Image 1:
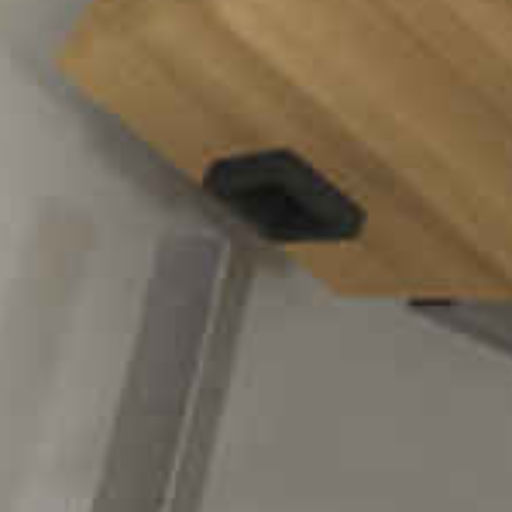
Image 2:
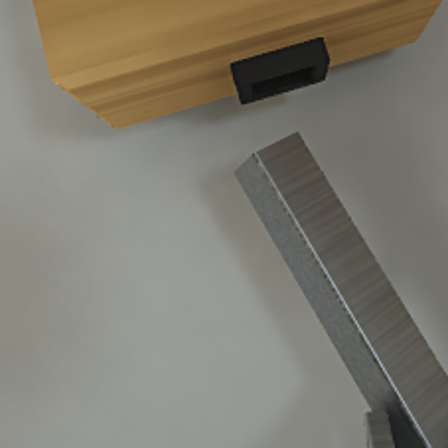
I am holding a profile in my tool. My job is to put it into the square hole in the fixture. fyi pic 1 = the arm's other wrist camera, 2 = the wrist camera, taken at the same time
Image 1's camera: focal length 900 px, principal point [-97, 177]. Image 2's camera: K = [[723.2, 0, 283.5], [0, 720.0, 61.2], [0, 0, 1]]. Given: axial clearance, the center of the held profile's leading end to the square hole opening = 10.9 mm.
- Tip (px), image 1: [209, 248]
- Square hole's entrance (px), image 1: [275, 210]
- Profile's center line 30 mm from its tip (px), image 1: [156, 464]
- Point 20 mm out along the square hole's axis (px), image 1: [216, 330]
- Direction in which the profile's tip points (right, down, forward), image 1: [0.31, -0.93, 0.22]
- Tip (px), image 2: [265, 152]
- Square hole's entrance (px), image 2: [283, 83]
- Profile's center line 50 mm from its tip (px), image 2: [427, 424]
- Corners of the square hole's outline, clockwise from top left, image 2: [252, 84], [315, 66], [312, 81], [254, 98]
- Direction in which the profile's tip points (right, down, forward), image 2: [-0.51, -0.83, 0.23]
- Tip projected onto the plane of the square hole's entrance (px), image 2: [247, 93]
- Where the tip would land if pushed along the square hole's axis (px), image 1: [241, 184]
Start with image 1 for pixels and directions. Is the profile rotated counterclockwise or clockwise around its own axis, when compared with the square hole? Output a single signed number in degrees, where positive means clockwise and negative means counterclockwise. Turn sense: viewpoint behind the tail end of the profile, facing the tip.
+27
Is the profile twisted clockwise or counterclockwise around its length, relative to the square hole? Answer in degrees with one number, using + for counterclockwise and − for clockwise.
-27
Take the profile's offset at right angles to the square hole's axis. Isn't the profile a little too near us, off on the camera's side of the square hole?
Yes
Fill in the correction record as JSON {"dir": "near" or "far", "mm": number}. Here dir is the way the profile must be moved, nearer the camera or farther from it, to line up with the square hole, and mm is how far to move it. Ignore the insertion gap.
{"dir": "far", "mm": 3.5}
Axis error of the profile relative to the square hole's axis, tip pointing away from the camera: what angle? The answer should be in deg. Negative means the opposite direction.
-8
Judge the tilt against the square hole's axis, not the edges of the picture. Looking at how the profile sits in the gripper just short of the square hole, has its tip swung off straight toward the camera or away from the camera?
Its tip has swung 8° toward the camera.
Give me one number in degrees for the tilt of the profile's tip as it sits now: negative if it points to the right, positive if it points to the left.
+12°
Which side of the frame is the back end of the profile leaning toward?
Right
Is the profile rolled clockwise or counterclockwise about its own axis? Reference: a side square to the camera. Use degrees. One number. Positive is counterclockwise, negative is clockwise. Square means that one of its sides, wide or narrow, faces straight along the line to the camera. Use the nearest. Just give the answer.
+26
